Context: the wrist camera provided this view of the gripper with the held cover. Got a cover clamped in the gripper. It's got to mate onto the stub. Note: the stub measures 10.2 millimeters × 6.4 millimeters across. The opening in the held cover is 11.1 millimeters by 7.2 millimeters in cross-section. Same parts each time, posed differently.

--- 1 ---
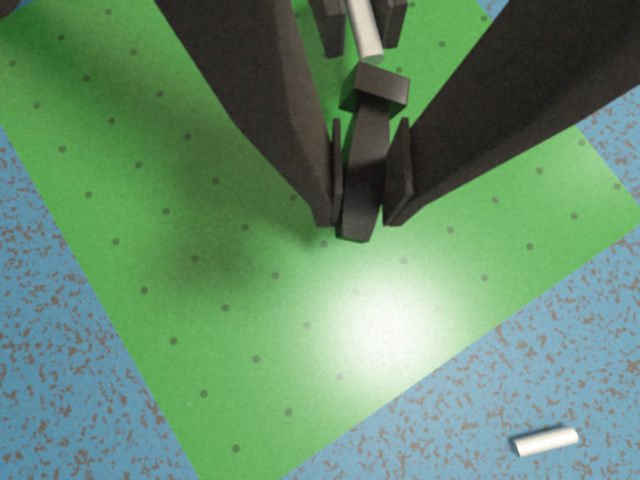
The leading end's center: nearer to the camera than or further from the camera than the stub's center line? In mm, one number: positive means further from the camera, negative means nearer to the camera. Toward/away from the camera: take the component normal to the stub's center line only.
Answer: -3.1

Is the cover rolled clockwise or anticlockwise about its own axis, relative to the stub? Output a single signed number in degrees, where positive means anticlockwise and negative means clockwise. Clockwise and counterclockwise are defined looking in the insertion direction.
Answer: -18

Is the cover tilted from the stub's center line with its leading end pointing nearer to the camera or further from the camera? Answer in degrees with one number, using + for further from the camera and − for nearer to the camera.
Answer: 0

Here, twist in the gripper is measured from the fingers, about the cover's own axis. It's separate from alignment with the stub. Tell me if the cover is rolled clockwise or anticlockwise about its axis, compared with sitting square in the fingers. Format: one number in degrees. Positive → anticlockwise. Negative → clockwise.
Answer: -18
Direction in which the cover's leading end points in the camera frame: [0.16, -0.97, 0.16]

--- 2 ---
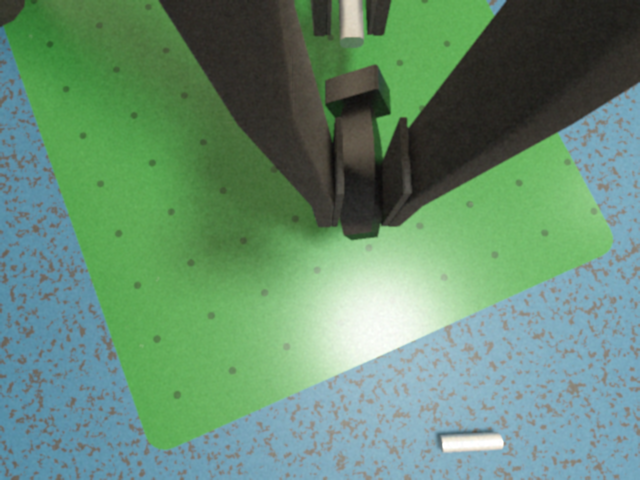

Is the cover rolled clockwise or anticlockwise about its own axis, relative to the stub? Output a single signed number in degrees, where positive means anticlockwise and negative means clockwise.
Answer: +26

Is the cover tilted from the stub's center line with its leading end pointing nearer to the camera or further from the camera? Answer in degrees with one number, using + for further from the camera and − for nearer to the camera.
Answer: +2

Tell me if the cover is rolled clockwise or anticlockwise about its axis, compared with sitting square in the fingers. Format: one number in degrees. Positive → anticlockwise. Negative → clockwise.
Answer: +26
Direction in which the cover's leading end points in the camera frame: [0.01, -0.96, 0.28]
